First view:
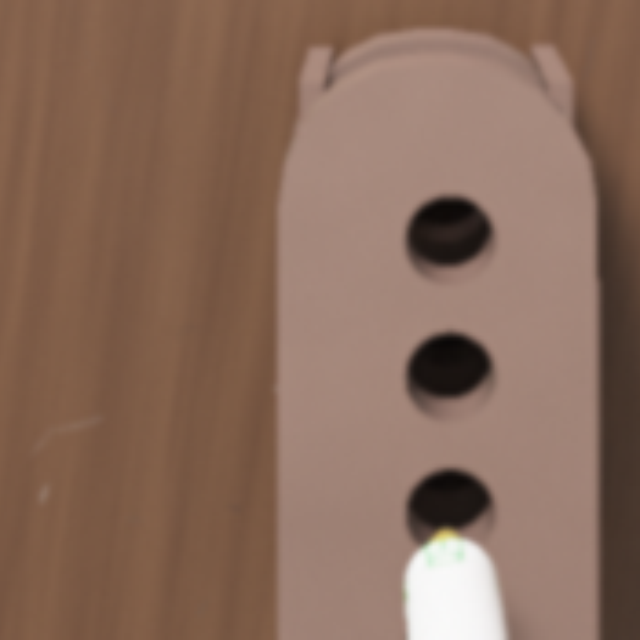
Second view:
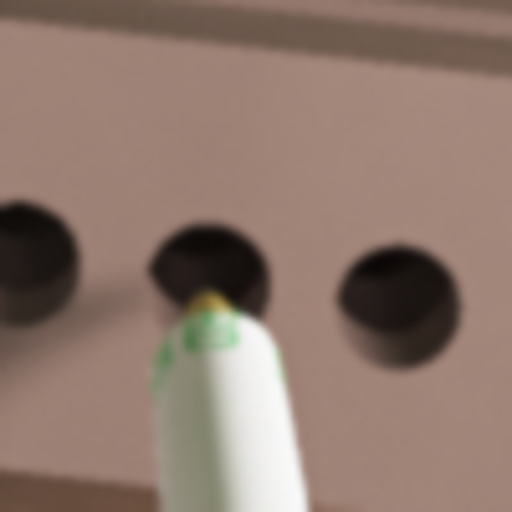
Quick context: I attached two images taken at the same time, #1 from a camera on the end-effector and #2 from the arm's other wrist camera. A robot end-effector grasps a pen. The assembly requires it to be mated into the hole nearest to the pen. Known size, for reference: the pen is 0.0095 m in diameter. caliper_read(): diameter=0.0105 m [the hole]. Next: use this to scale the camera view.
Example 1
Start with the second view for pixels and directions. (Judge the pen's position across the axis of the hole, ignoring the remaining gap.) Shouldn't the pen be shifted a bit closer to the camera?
No
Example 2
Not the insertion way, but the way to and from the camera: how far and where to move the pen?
0.8 mm farther from the camera
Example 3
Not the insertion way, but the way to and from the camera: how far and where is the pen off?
0.8 mm too close to the camera
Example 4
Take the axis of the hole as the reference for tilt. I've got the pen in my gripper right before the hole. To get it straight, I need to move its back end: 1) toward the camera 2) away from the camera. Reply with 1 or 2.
1
